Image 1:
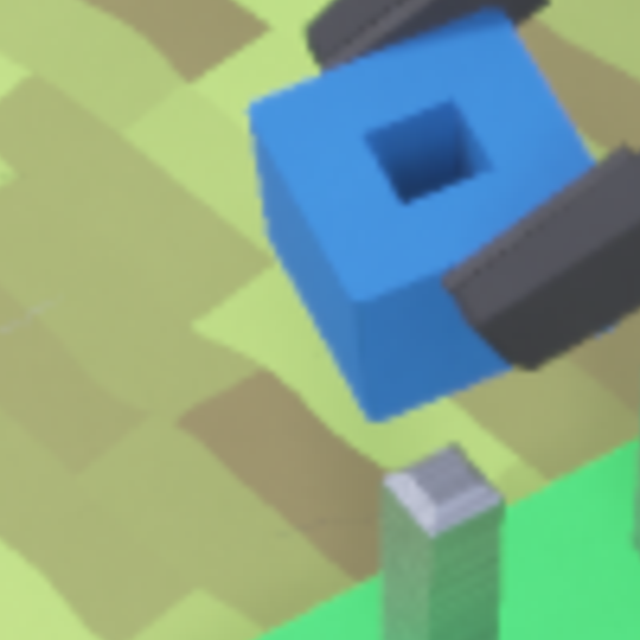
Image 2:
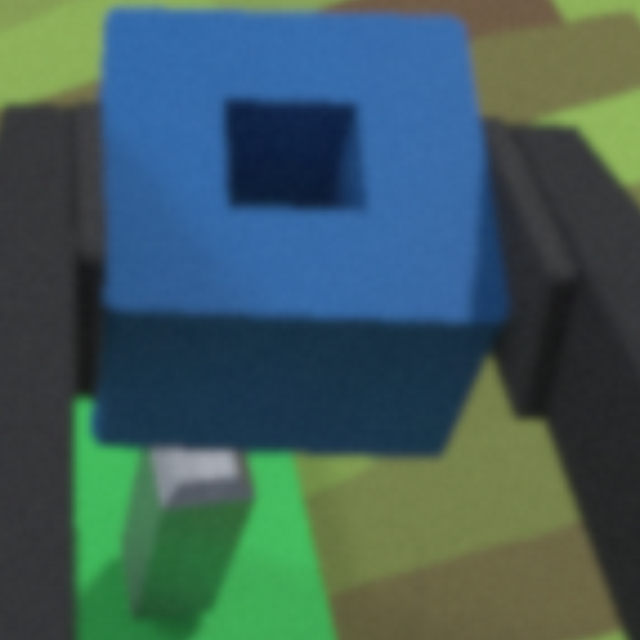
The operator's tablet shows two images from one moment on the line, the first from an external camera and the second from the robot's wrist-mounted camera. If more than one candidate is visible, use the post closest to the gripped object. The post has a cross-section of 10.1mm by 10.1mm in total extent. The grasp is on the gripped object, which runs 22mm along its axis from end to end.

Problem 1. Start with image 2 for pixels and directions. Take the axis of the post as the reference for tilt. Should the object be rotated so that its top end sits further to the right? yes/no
yes
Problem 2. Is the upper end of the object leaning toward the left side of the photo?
Yes
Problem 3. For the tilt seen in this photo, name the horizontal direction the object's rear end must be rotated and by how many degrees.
Right, 3°
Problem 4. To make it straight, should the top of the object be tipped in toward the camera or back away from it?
It should be tipped 5 degrees in toward the camera.
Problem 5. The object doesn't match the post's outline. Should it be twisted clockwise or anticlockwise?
anticlockwise
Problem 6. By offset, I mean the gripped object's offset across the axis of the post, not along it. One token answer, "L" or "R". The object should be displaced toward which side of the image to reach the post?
L
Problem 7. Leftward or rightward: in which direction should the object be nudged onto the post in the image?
Leftward
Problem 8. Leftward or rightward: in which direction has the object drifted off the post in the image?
Rightward
